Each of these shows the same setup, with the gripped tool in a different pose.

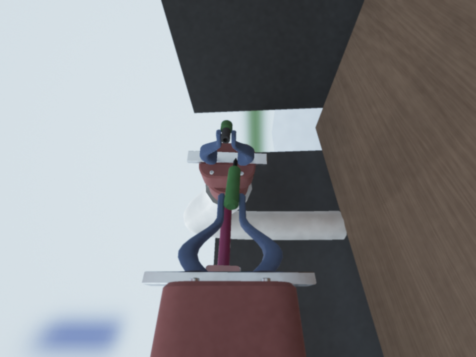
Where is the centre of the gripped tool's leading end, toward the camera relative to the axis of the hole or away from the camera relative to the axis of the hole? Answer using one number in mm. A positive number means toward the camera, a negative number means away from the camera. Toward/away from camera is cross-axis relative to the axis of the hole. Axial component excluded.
-12.7

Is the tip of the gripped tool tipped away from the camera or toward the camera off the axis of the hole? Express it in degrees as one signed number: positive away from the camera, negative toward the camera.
11.6

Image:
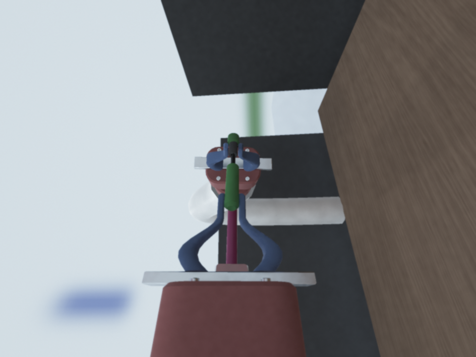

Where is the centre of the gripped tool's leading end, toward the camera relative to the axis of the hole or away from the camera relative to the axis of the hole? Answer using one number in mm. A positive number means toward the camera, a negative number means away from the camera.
3.0

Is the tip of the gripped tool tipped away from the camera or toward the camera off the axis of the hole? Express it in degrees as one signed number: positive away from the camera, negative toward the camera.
12.2

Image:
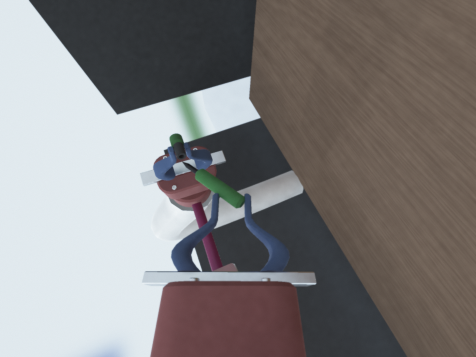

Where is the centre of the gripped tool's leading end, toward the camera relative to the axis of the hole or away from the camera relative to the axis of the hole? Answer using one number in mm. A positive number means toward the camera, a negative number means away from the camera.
1.9

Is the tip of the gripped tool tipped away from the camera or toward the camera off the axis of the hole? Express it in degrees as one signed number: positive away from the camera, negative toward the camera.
2.0

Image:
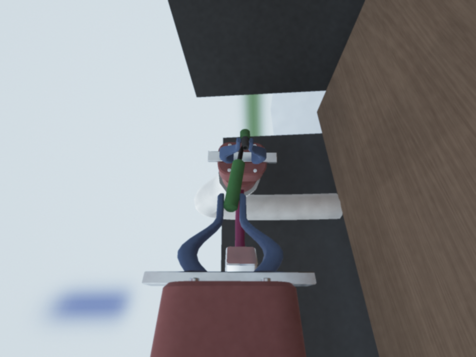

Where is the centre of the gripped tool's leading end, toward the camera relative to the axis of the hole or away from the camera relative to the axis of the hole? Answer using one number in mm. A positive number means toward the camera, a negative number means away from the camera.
30.1

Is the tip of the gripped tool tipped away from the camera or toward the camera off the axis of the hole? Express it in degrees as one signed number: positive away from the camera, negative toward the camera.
0.9

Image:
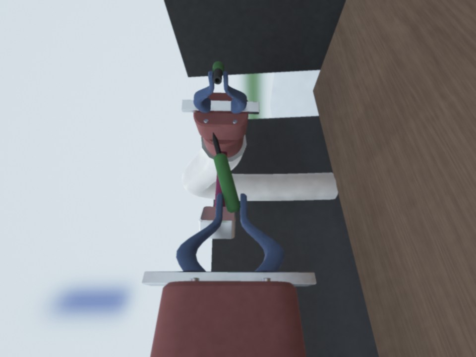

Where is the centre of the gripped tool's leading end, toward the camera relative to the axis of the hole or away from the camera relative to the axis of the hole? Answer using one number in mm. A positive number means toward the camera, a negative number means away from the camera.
-2.5

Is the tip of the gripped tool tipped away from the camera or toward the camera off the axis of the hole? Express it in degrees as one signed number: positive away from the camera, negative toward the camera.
-22.0

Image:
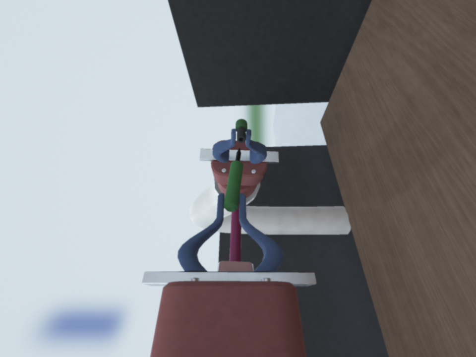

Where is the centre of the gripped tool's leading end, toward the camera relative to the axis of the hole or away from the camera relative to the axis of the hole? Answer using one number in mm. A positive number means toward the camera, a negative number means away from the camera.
-1.9

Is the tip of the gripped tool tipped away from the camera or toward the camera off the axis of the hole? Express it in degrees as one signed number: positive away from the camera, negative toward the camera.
0.2

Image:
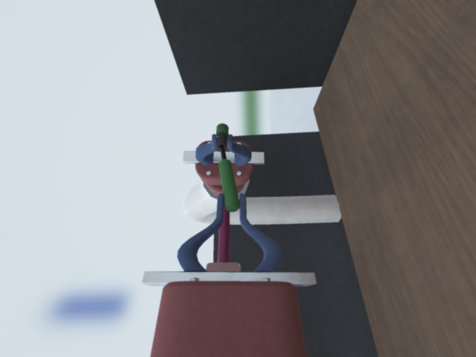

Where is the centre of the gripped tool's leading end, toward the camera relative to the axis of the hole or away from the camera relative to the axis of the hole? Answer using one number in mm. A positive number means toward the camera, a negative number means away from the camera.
1.3

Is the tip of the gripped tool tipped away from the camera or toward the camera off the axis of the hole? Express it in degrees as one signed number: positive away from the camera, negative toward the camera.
1.3

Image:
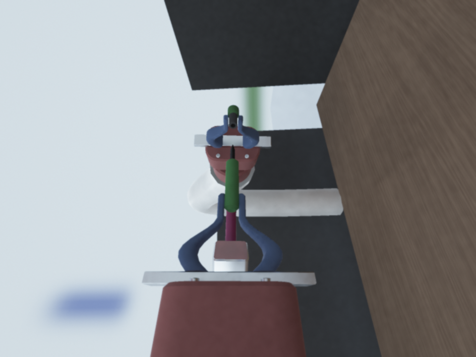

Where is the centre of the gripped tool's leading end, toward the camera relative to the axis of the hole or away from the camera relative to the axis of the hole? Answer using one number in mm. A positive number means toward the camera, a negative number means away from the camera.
0.0

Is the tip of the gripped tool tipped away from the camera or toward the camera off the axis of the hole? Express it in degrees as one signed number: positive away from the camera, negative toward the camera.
0.0
